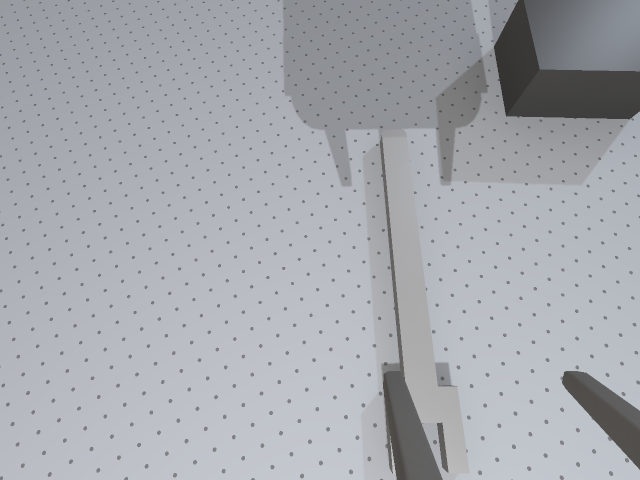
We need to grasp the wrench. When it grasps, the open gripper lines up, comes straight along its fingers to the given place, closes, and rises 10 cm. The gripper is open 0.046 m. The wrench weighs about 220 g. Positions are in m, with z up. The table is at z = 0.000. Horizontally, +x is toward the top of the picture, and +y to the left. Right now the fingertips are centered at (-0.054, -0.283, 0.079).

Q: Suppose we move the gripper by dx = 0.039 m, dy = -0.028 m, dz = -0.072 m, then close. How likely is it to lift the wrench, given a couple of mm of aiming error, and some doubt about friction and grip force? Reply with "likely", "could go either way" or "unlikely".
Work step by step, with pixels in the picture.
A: Open fingertips: (420, 291) and (509, 291)
Their height above the table: 0.007 m
Way in: a finger hits the wrench at (415, 298).
Answer: unlikely
